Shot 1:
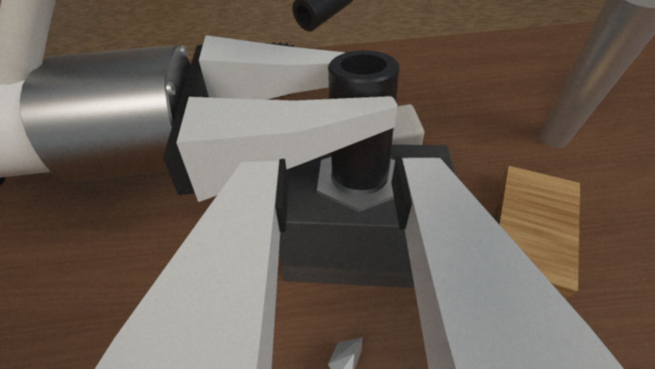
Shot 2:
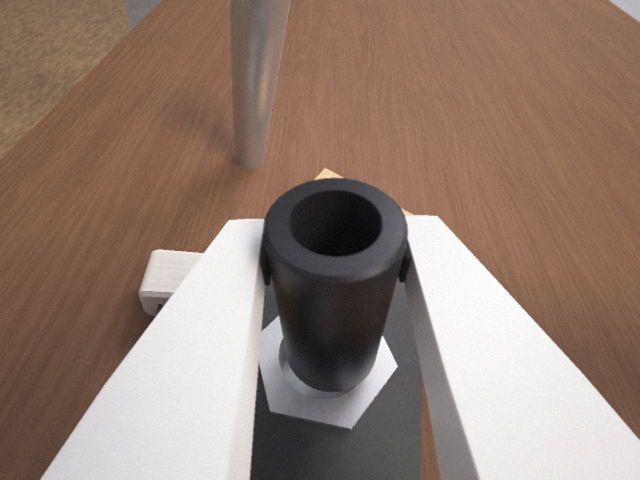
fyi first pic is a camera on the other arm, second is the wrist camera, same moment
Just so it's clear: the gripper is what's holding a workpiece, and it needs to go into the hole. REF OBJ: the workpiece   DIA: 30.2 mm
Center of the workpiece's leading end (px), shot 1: (360, 170)
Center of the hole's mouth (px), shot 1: (359, 175)
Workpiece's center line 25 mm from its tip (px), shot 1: (361, 130)
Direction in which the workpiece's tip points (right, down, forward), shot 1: [0.04, 0.74, 0.67]
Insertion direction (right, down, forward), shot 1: [0.04, 0.74, 0.67]
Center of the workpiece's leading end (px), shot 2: (331, 345)
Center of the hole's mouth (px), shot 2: (323, 352)
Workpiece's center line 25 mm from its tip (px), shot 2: (332, 305)
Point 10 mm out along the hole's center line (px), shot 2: (323, 338)
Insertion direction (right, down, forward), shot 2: [0.01, 0.67, 0.75]
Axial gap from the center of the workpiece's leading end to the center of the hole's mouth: 6 mm
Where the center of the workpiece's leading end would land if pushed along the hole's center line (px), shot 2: (331, 352)
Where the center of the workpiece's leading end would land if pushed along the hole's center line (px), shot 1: (360, 178)
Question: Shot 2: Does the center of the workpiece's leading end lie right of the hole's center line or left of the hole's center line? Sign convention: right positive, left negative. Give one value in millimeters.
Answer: 3
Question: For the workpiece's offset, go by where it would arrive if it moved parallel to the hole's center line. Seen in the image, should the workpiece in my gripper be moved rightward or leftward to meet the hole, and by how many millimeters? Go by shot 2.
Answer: Leftward, 3 mm
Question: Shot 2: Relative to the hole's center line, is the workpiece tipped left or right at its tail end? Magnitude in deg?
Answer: 0.0°
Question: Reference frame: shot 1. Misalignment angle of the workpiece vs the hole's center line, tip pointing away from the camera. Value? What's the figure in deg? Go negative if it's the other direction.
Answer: 0.0
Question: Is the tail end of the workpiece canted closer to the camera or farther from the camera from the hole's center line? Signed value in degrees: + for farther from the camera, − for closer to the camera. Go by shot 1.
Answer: 0.0
